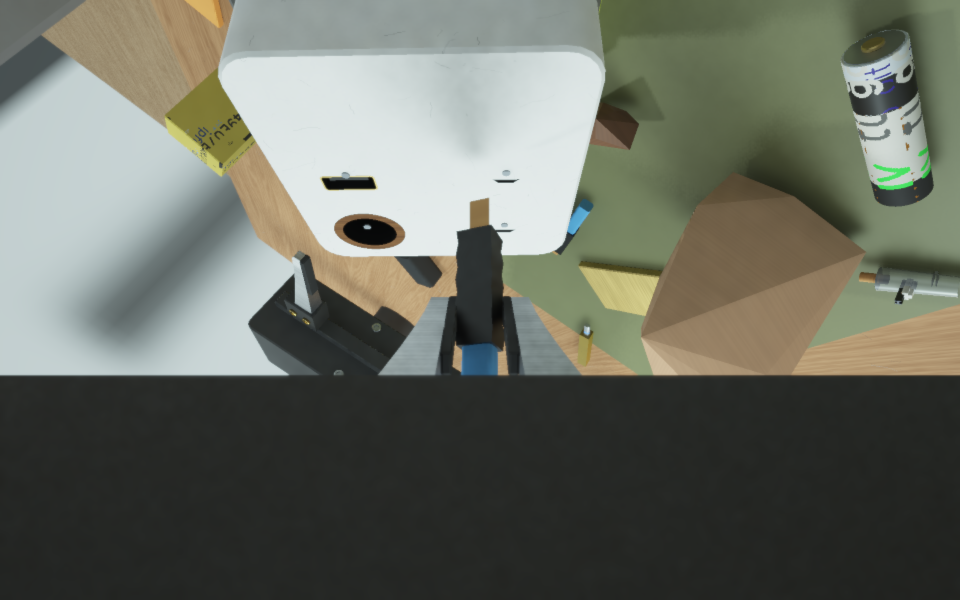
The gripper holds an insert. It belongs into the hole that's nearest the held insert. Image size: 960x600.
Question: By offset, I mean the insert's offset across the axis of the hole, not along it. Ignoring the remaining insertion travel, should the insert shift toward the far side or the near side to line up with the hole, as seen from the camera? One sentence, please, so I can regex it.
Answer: It should shift toward the far side.

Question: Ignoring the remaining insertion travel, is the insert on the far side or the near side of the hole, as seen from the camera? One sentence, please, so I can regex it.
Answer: It is on the near side.

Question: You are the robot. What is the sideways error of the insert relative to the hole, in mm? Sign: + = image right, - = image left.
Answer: -6.3 mm

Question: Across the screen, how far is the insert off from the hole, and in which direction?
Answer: 6.3 mm to the left

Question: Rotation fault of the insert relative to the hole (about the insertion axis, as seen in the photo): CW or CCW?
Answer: CCW

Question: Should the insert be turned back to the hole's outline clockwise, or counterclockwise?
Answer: clockwise

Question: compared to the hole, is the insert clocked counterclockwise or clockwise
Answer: counterclockwise
